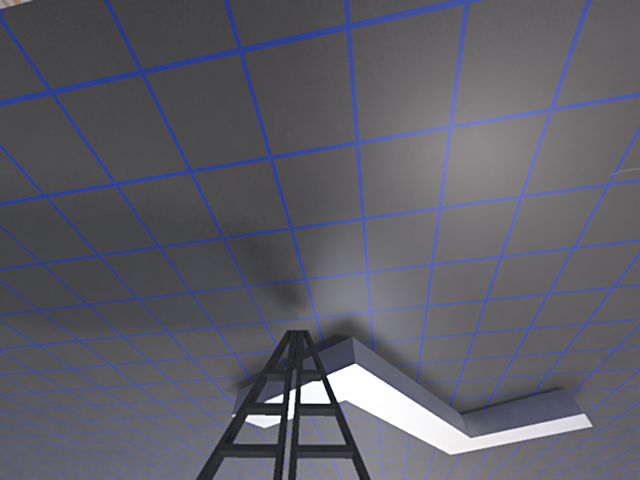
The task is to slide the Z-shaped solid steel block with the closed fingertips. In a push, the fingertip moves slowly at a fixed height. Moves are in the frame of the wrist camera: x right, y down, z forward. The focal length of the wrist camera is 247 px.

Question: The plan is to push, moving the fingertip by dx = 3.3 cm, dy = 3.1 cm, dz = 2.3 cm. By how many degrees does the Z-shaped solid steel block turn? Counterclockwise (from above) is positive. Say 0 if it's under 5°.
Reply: 0
